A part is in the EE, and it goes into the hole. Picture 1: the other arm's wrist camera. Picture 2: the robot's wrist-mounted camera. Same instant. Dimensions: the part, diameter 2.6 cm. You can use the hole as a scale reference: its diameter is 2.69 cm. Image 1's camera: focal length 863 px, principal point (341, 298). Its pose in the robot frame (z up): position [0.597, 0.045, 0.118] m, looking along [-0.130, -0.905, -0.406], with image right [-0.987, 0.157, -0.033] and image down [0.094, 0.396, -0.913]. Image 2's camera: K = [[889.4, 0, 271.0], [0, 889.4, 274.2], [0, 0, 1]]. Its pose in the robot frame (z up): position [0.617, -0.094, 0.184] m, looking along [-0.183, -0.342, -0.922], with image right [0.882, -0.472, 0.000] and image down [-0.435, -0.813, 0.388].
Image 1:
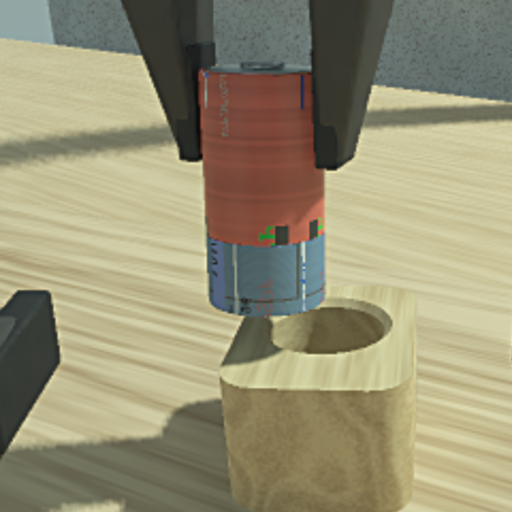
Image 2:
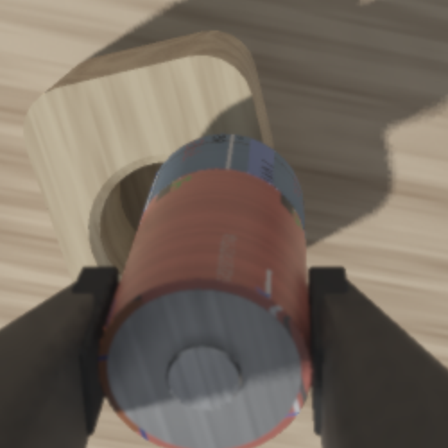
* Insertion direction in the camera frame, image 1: [0.03, 0.91, 0.41]
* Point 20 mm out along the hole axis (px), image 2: (158, 278)
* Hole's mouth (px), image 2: (171, 235)
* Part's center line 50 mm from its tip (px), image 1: (262, 68)
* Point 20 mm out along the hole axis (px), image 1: (323, 243)

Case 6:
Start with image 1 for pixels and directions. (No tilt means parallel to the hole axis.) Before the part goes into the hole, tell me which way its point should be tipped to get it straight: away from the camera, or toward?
Away

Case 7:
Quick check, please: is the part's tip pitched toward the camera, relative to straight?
Yes
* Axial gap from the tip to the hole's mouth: 9.0 mm
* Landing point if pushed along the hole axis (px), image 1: (269, 334)
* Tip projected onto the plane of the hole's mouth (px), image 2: (229, 189)

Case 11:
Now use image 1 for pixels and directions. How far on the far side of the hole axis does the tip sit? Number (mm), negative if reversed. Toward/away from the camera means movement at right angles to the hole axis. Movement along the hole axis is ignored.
-3.7

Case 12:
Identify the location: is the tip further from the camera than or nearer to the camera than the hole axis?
Nearer
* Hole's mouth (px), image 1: (327, 324)
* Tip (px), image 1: (267, 298)

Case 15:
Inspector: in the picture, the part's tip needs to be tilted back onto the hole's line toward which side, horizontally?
Right
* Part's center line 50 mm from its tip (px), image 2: (204, 374)
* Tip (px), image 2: (227, 205)

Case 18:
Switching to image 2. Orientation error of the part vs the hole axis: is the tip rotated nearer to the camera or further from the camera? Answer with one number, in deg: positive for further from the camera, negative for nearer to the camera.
-5.4
